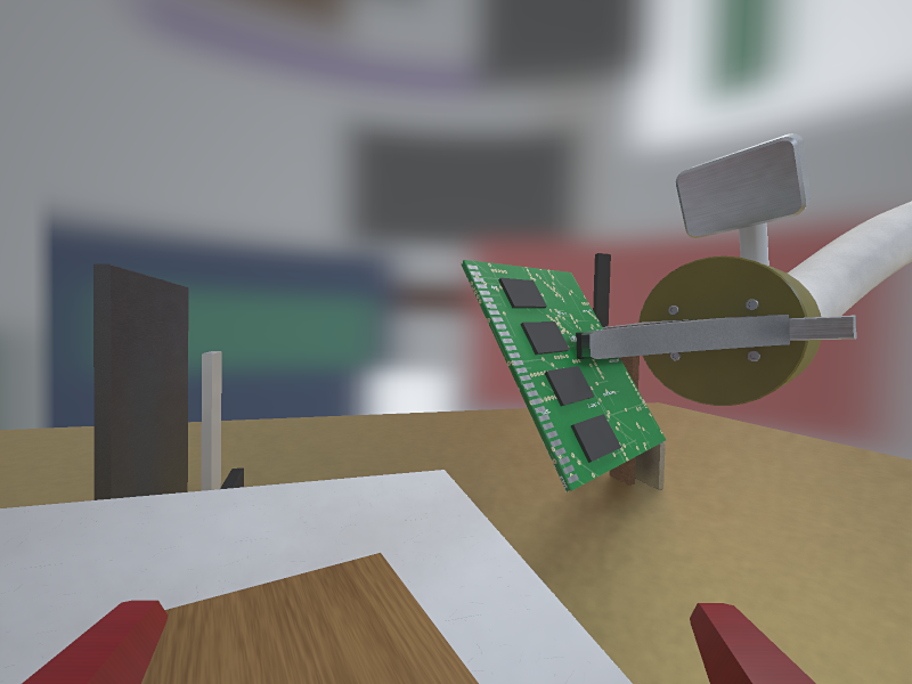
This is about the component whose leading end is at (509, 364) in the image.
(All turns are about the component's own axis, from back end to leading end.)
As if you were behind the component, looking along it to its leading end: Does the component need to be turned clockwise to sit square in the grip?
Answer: No
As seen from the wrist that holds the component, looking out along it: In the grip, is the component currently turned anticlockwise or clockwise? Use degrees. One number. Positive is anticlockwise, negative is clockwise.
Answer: -29
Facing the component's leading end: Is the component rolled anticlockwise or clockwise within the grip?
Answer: Anticlockwise
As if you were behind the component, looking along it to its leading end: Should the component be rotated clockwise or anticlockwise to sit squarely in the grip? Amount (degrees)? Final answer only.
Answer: Anticlockwise, 29 degrees
